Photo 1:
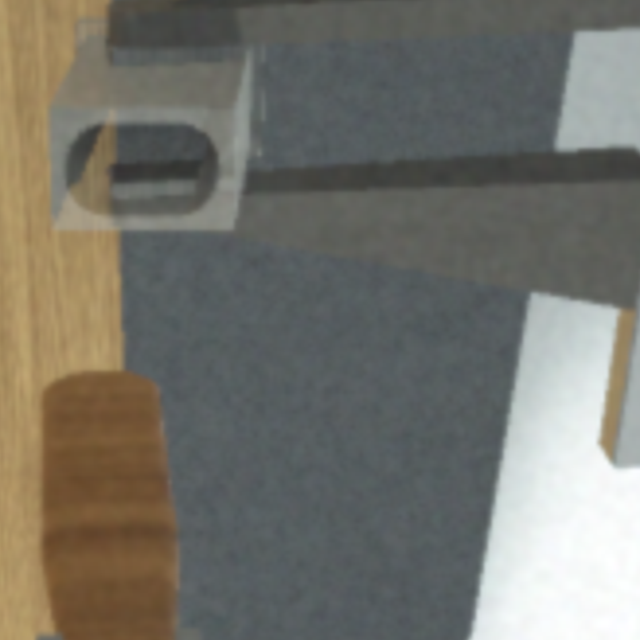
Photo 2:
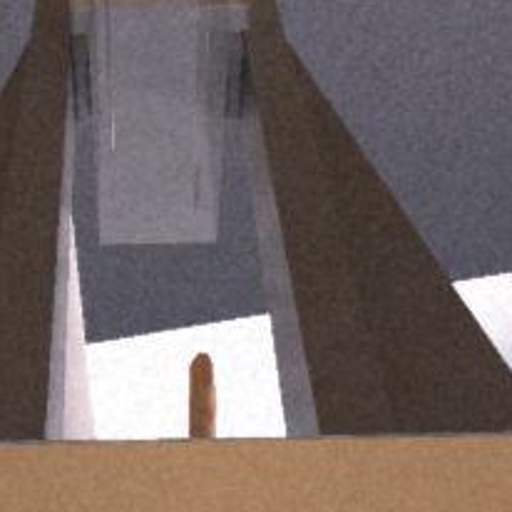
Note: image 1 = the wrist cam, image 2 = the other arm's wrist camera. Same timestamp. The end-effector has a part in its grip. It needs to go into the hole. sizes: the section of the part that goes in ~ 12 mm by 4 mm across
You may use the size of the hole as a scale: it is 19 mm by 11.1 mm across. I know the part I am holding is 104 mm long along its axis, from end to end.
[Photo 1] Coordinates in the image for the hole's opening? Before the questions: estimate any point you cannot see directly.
(141, 170)
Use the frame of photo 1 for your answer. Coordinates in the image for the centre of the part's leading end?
(99, 382)
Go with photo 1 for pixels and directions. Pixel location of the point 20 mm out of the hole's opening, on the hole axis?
(122, 223)
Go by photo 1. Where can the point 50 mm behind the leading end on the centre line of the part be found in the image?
(114, 619)
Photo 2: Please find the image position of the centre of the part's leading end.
(203, 368)
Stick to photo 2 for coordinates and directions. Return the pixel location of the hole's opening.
(155, 174)
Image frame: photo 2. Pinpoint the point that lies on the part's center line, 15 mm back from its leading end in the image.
(201, 428)
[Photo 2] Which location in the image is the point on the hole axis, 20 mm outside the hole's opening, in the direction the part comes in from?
(155, 267)
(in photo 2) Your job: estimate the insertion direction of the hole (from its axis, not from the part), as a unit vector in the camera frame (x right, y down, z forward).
[-0.02, -0.70, -0.71]
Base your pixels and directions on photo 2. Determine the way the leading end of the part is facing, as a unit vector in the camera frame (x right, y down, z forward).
[-0.02, -0.80, -0.60]
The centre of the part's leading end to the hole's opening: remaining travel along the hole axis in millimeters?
46.5 mm
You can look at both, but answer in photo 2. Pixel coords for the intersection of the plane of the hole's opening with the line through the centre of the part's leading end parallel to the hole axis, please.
(214, 176)
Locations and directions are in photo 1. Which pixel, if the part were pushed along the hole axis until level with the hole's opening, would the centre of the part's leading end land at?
(145, 234)
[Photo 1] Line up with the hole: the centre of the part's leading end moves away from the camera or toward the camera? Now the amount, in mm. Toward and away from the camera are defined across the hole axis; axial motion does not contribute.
Toward, 7.1 mm
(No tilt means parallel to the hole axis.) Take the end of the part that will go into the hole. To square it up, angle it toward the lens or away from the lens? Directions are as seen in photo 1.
Toward the lens
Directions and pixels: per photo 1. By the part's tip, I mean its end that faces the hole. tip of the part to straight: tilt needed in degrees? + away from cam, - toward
-3°
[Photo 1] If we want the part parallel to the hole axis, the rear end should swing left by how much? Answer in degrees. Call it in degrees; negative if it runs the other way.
8
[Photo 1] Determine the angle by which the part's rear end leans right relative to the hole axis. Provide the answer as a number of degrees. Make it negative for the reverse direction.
8
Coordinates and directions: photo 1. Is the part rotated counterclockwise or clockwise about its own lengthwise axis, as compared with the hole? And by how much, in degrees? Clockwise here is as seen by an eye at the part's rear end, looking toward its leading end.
0°
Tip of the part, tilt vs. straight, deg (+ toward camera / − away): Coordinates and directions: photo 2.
-8°
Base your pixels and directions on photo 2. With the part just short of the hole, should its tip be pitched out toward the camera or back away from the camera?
Out toward the camera
